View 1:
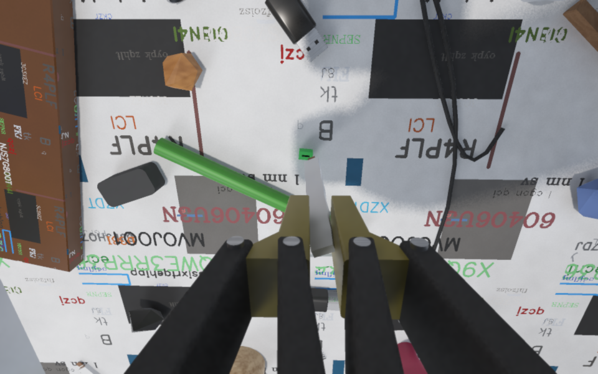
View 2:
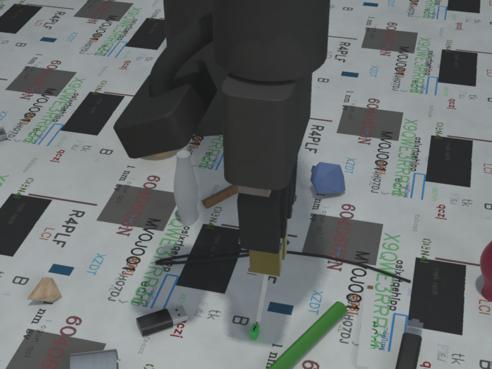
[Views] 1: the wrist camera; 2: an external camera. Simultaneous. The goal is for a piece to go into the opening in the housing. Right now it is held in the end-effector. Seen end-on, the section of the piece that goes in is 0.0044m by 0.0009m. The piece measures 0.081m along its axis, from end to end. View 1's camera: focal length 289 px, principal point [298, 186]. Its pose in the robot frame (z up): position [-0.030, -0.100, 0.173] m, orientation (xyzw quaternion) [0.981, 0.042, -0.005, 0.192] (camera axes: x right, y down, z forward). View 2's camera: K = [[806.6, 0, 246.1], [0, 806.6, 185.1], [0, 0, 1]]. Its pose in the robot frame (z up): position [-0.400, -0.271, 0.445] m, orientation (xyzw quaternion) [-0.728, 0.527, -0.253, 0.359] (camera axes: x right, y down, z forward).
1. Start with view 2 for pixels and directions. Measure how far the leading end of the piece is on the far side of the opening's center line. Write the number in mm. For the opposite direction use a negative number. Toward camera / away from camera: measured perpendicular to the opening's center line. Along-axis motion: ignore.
+3.1
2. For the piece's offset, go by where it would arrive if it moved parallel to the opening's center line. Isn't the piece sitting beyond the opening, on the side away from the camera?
Yes
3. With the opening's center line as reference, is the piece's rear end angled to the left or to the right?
Right
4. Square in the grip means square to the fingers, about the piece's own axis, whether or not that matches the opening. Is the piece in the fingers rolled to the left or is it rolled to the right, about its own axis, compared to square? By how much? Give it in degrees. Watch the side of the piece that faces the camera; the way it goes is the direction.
Hard to tell from this view: somewhere between 4° right and 37° right. A closer look or another angle would help.
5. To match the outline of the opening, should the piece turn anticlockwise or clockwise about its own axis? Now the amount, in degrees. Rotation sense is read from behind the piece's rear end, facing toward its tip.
Can't tell exactly from this view: probably between 38° clockwise and 5° clockwise. A closer look or another angle would help.
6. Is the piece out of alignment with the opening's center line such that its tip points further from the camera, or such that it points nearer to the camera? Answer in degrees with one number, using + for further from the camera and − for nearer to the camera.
-1
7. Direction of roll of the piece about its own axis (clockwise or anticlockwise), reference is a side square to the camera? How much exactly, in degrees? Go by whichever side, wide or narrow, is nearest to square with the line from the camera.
Can't tell exactly from this view: probably between 23° clockwise and 28° anticlockwise. A closer look or another angle would help.
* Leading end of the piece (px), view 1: [311, 157]
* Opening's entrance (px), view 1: [305, 156]
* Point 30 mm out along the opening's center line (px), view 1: [305, 172]
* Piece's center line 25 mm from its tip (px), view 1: [313, 177]
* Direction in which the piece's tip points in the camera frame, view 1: [-0.01, -0.48, 0.88]
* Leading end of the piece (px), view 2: [256, 322]
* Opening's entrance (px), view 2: [254, 328]
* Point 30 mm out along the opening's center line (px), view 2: [254, 298]
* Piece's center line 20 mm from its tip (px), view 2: [259, 303]
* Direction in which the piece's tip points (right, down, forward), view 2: [-0.11, 0.79, 0.60]
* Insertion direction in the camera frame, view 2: [0.01, 0.79, 0.61]
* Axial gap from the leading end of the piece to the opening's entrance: 2.0 mm
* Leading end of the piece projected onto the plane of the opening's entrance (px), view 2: [256, 324]
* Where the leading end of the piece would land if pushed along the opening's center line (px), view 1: [311, 156]
